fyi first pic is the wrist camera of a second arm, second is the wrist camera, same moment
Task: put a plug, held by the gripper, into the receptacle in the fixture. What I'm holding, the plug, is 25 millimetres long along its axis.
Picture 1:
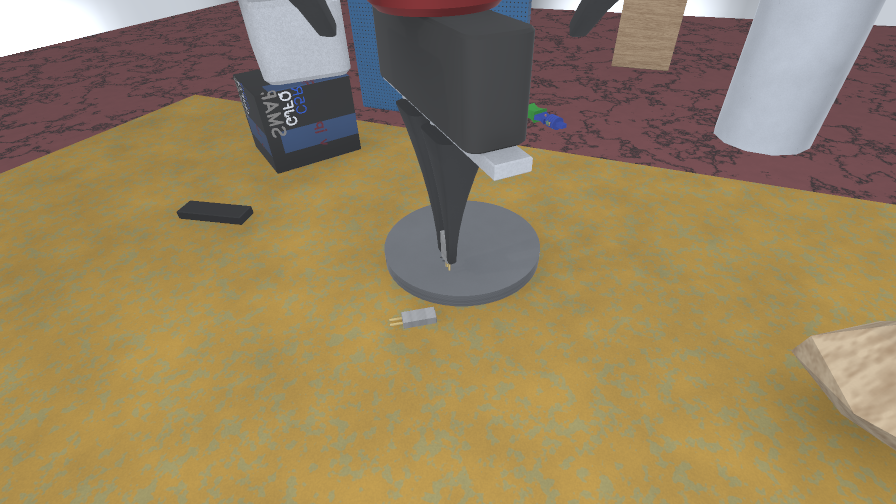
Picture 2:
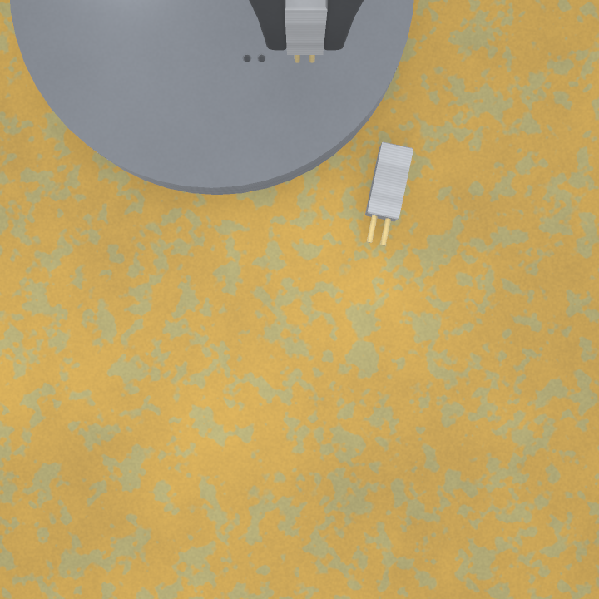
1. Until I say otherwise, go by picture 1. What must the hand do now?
Shift the plug 3 mm left and 12 mm away from the camera. Then guide it straight in.
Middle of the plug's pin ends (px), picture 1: (448, 268)
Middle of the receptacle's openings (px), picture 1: (442, 258)
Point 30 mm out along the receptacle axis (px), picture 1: (440, 217)
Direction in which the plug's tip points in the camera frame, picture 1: [0.03, 0.78, 0.63]
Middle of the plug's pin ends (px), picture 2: (304, 59)
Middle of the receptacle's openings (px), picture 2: (254, 57)
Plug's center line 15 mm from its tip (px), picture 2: (305, 25)
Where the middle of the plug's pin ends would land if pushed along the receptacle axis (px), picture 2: (304, 64)
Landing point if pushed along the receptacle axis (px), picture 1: (448, 271)
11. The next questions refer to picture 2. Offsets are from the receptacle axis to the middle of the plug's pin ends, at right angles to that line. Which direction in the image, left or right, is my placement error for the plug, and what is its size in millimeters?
Right, 12 mm
